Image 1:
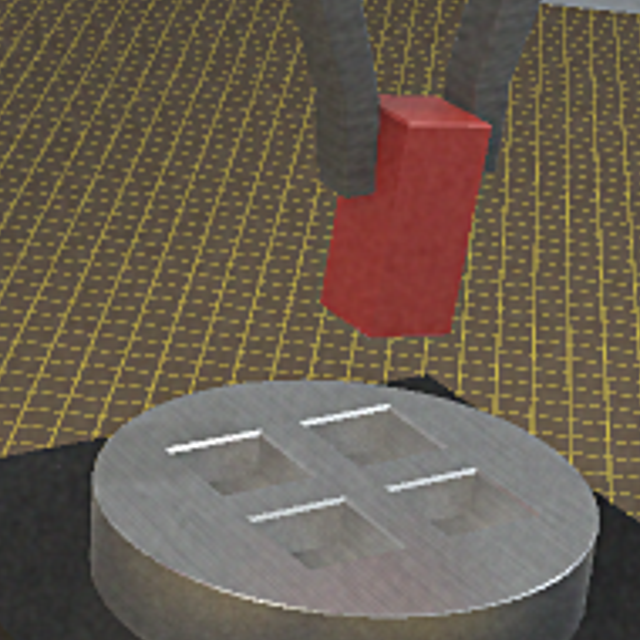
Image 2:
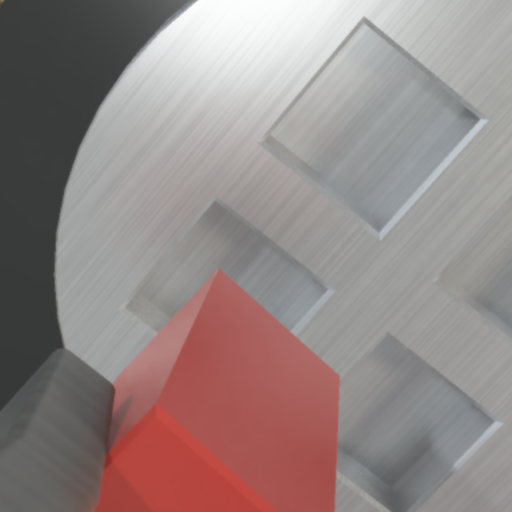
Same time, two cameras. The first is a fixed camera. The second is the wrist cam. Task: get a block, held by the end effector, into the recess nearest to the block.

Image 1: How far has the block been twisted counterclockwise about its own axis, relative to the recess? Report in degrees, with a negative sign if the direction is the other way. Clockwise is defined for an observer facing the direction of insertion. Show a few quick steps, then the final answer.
Across its tip, its midline runs from (346, 322) to (420, 320)
Matched to the recess, that would run from (347, 323) to (420, 319)
So it's rolled about 2° clockwise
Answer: -2

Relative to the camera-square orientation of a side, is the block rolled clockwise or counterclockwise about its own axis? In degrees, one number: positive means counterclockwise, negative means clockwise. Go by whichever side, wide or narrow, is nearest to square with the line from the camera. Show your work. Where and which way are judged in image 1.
Across its tip, its midline runs from (346, 322) to (420, 320)
Square to the camera, that would run from (340, 313) to (428, 329)
So it's rolled about 36° counterclockwise
Answer: 36

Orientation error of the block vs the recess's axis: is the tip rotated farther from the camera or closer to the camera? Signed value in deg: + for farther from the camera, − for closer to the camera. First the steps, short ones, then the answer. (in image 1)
If it were straight, the block would be seen about 67° from end-on
It's seen about 72° from end-on
Its back end leans 72 - 67 = 5° farther from the camera, so its tip points closer to the camera
Answer: -5

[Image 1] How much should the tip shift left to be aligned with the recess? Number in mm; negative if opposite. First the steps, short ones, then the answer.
Tip at (384, 321), recess at (374, 434)
Gap along the axis ≈ 27.2 mm
Pushed straight in, it lands at (372, 435)
Its miss has a component of 2.6 px left
Scale that way ≈ 4.5 px/mm
Offset = 2.6 / 4.5 = 0.6 mm
Answer: -0.6

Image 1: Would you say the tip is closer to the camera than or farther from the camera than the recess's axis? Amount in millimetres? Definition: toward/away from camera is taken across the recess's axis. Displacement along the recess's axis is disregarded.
0.4 mm closer

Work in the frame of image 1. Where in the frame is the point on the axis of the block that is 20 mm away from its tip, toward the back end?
(400, 231)

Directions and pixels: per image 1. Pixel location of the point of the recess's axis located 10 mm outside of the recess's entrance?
(379, 393)

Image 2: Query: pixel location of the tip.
(226, 374)

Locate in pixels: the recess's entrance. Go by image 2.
(225, 300)

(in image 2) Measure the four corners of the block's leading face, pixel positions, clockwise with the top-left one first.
(220, 273), (332, 374), (232, 472), (124, 375)

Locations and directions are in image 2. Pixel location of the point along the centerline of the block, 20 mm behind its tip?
(206, 438)

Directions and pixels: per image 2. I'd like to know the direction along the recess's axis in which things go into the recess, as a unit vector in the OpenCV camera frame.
[0.07, -0.24, 0.97]

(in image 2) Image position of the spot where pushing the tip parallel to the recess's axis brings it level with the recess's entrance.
(228, 303)

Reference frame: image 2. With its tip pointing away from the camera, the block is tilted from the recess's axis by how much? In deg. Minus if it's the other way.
3
